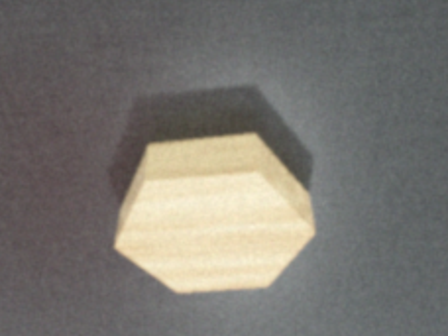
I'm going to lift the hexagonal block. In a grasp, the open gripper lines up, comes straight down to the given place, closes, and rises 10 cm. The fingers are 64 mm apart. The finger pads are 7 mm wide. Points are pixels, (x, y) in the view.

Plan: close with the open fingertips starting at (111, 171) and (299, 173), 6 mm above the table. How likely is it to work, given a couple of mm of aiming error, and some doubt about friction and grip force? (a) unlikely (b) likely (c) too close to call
c
